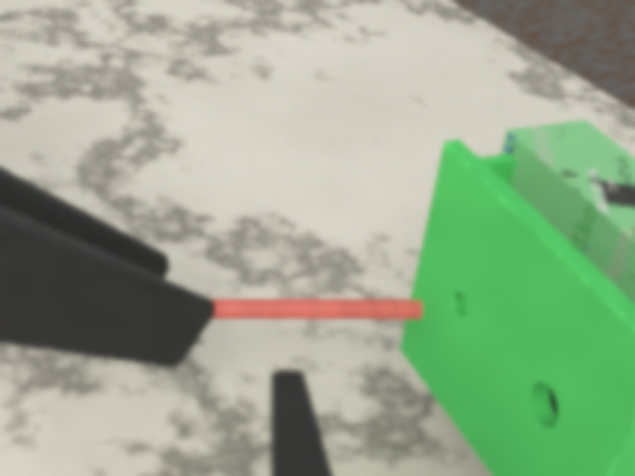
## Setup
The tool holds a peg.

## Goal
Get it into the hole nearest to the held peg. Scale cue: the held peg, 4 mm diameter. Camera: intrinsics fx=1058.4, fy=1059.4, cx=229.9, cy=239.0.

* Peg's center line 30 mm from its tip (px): (267, 309)
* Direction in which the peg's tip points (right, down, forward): [0.99, 0.01, 0.12]
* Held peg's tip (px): (419, 309)
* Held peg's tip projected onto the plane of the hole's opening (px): (460, 302)
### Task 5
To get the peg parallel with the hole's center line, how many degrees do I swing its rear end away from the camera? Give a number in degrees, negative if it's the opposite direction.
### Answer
-11
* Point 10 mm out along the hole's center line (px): (415, 312)
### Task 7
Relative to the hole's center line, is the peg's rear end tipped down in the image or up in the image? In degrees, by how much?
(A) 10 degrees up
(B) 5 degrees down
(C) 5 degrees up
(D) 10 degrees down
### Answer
A
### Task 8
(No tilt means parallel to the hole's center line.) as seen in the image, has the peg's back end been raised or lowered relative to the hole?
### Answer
it's been raised.
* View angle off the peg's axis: 73 degrees
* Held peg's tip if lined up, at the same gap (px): (418, 312)
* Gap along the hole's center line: 9.3 mm
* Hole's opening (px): (459, 304)
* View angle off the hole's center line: 60 degrees
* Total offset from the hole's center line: 0.7 mm
